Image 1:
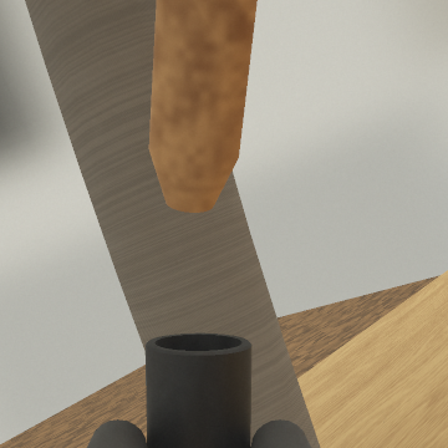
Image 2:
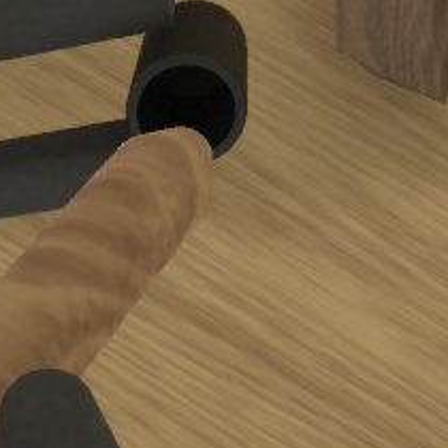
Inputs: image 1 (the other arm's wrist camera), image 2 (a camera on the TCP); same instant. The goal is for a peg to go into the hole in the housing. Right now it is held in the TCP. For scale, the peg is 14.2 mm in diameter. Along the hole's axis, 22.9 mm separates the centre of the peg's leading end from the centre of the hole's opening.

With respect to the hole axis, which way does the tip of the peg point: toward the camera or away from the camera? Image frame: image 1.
Away
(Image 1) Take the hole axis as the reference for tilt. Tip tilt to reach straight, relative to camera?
21° toward the camera.
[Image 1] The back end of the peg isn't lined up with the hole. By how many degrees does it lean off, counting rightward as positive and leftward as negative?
+5°
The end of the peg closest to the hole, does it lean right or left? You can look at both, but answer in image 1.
It leans left.
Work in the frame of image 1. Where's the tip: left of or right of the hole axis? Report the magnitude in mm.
1.3 mm left
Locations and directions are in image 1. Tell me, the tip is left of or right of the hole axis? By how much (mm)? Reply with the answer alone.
1.3 mm left
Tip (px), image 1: [189, 203]
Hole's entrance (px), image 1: [198, 342]
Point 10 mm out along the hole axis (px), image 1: [198, 282]
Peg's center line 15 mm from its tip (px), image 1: [197, 109]
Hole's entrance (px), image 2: [185, 111]
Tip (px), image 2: [184, 153]
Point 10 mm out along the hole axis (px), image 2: [183, 133]
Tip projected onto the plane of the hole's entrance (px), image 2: [190, 102]
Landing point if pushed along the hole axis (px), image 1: [190, 341]
